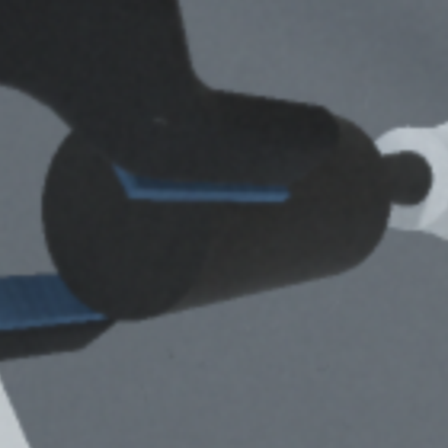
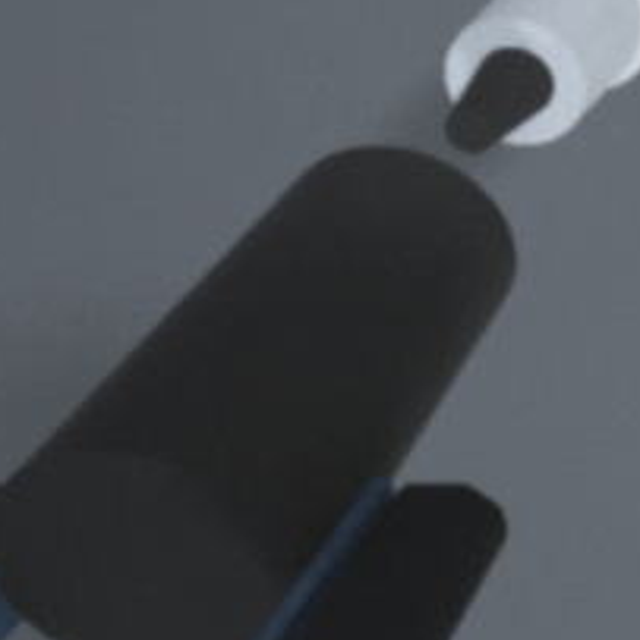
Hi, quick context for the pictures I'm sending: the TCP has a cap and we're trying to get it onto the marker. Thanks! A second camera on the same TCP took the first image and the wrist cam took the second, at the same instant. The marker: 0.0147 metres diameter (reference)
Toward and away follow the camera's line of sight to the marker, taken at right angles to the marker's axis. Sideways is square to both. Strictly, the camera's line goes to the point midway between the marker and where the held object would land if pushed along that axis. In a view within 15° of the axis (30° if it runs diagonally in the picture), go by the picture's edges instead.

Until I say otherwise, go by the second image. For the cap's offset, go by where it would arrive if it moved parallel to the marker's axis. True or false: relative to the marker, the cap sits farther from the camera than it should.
True

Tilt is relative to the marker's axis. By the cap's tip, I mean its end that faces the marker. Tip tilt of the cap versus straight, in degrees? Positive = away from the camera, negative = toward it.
-2.9°

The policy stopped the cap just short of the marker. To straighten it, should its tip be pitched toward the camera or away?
Its tip should be pitched away from the camera.

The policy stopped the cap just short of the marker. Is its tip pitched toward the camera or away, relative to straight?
Its tip is pitched toward the camera.

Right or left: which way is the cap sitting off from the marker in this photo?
right

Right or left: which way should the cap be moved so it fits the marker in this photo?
left

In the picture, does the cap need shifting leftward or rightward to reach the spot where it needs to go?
It needs shifting leftward.

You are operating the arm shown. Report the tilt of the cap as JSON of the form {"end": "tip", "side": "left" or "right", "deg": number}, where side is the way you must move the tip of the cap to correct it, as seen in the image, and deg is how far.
{"end": "tip", "side": "right", "deg": 2.4}

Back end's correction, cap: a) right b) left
b

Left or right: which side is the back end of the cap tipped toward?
Right
